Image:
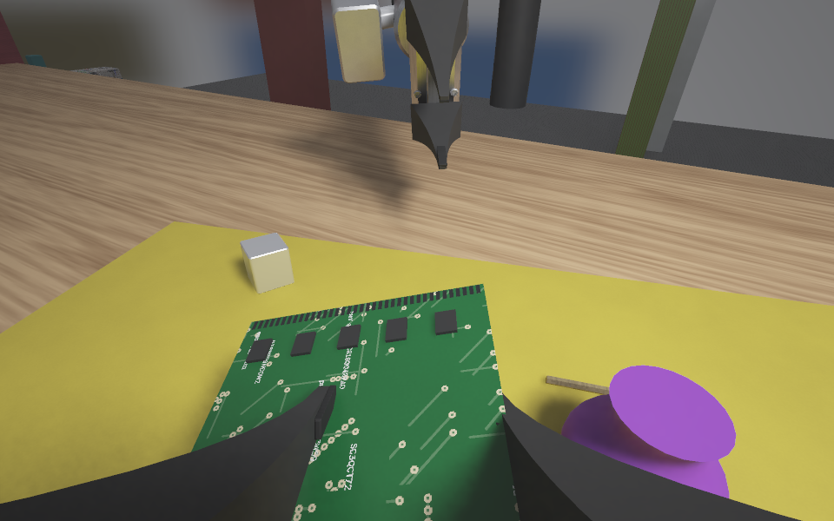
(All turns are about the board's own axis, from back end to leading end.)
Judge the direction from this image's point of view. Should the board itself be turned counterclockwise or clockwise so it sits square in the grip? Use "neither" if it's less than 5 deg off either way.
clockwise
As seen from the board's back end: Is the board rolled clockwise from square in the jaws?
no
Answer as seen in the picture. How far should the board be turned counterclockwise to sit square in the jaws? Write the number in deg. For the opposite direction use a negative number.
-15
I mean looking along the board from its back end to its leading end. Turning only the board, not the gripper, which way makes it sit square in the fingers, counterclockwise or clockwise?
clockwise
